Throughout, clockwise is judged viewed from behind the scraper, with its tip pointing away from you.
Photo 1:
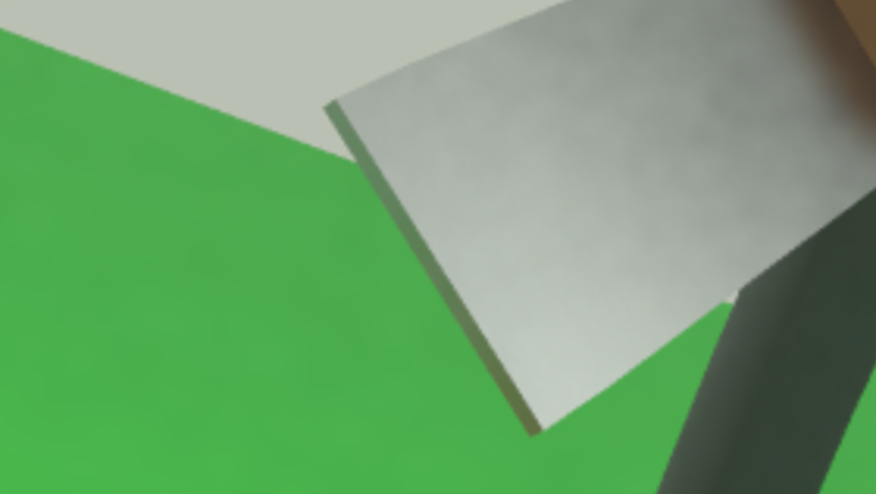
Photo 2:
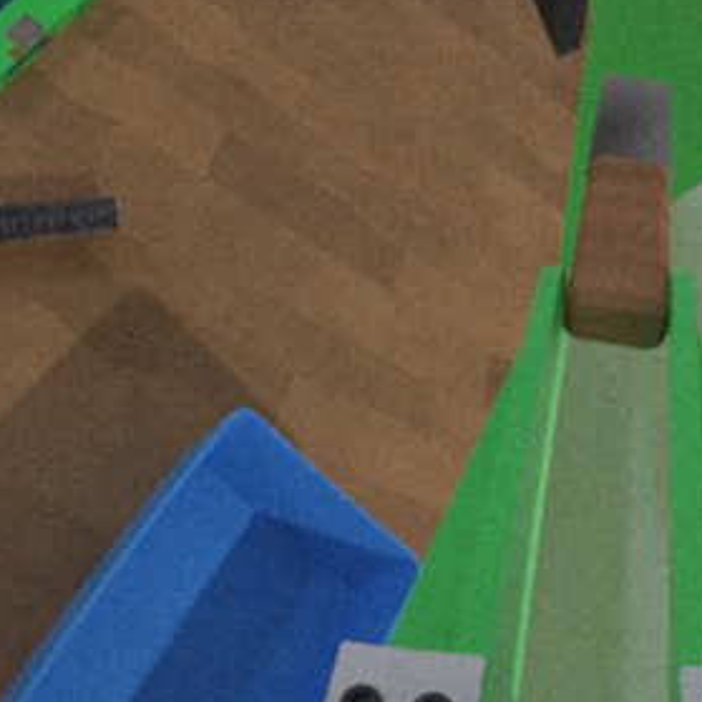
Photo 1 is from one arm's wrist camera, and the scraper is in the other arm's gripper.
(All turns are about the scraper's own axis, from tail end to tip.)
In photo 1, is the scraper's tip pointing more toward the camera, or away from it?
Toward

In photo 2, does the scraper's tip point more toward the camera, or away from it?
Away

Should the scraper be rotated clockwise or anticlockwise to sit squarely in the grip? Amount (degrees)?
Anticlockwise, 9.0 degrees
